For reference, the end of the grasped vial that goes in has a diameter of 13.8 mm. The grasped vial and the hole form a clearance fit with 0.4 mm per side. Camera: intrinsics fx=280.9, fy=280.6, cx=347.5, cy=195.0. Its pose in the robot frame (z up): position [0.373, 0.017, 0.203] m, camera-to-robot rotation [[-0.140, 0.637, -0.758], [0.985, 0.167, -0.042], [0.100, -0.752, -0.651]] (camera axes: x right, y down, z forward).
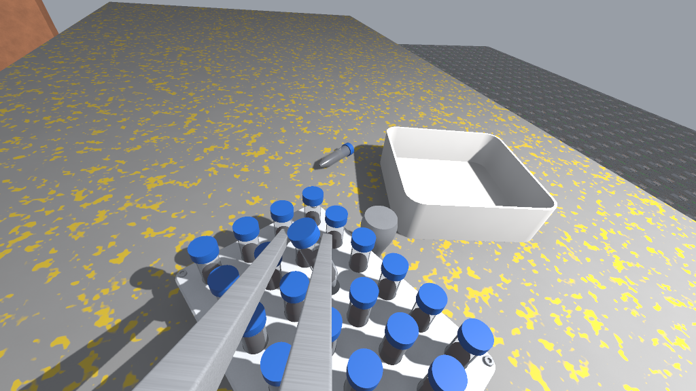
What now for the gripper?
Swing the grasped vial's back end 21.1 deg right, pivoting on its bottom. Move the grasped vial 2.4 mm left and 3.6 mm away from the camera. Then guide it straight in.
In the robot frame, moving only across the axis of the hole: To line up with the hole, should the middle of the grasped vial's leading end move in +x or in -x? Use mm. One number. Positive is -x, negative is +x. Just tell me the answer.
3.4
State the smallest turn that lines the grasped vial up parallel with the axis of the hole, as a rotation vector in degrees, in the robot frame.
[-21, -3, 0]
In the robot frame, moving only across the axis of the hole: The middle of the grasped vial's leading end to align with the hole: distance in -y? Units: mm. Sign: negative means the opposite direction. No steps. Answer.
2.7
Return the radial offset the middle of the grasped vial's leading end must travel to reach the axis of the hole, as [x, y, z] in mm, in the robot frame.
[-3.4, -2.7, 0.0]
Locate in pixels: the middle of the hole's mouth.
x=329, y=285
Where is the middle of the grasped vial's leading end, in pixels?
x=333, y=284
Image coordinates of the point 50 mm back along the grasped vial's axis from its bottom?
x=306, y=237
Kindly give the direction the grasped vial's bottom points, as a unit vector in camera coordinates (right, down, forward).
[0.27, 0.73, 0.63]
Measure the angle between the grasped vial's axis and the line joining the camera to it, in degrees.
36.2 deg
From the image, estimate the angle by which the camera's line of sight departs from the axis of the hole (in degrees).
31.2 deg
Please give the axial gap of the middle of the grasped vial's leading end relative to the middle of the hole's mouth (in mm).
7.4 mm
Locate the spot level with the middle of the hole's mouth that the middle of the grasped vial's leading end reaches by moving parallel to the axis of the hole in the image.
x=332, y=290
